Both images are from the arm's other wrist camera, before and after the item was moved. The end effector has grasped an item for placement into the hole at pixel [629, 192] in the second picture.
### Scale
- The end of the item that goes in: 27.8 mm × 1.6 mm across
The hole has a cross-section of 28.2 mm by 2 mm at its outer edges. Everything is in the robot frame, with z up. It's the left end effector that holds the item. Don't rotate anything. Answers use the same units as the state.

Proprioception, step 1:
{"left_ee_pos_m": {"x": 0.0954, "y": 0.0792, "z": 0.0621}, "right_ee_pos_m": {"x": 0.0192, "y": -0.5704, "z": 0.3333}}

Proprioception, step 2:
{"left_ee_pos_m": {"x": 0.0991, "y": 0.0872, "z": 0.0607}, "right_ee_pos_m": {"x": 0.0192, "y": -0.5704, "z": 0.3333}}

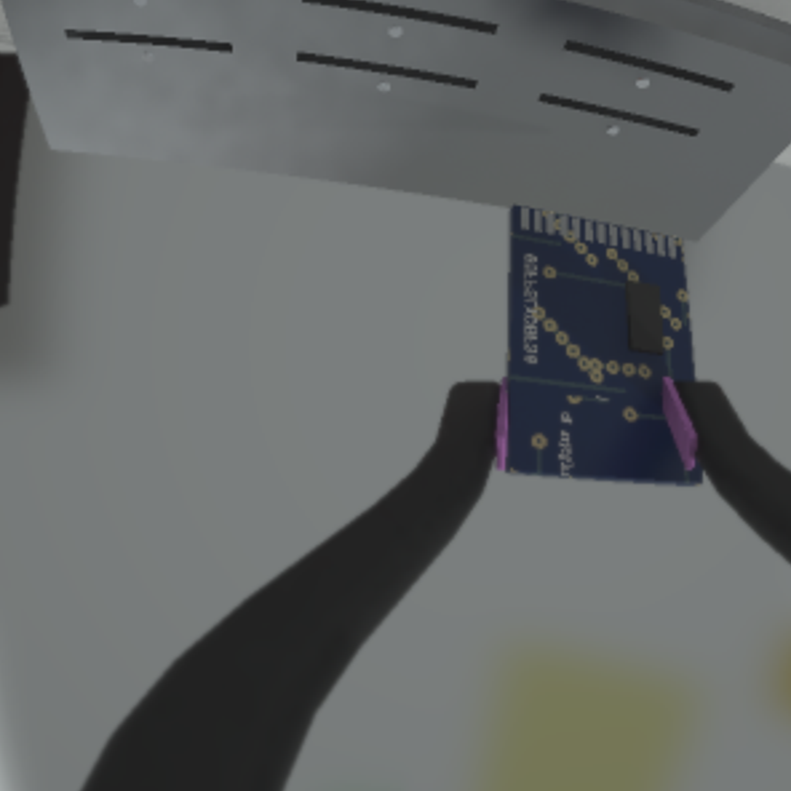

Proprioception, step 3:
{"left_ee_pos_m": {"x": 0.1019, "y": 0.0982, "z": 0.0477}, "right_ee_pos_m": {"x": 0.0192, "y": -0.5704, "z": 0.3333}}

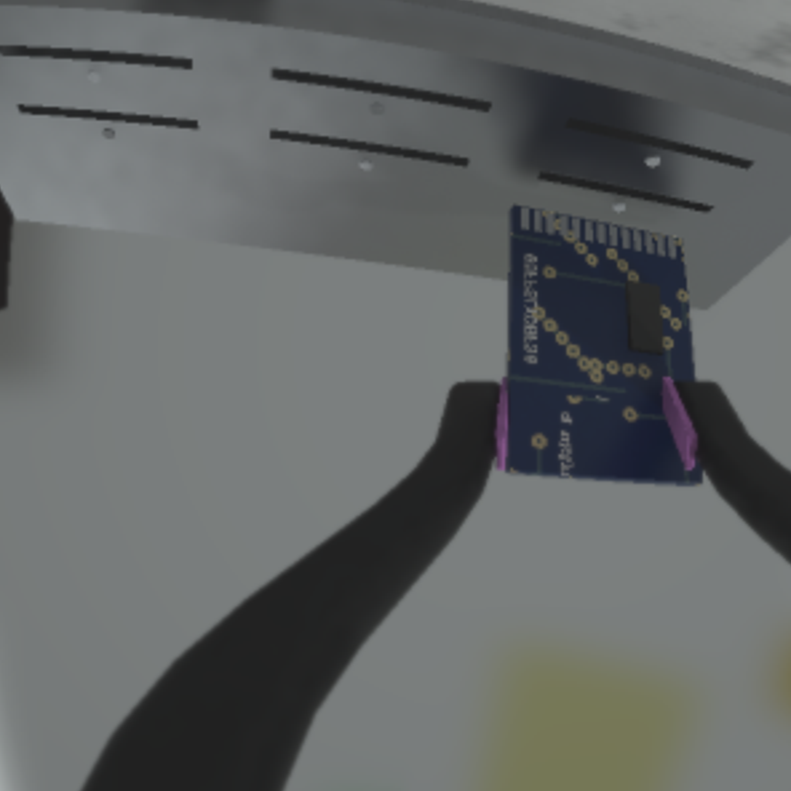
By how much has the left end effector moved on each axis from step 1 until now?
{"x": 0.0065, "y": 0.0190, "z": -0.0144}

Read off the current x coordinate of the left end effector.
0.1019
